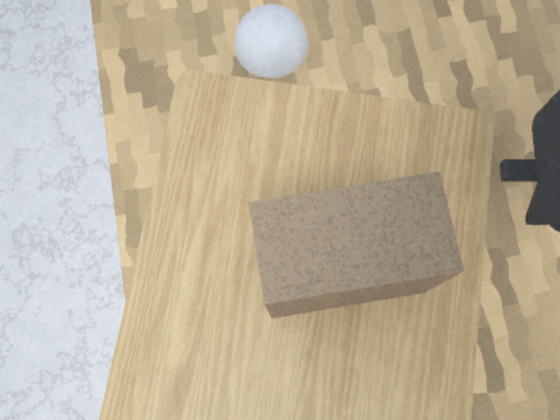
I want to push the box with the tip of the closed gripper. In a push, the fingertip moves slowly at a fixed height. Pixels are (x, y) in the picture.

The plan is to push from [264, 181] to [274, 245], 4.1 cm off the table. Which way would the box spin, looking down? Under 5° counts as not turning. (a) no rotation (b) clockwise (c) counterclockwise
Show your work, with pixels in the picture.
In the picture, it goes mostly down.
The center of mass is at [346, 252].
The push's line passes left of the center of mass.
Pushing down, left of the center of mass, turns it counterclockwise.
Answer: c
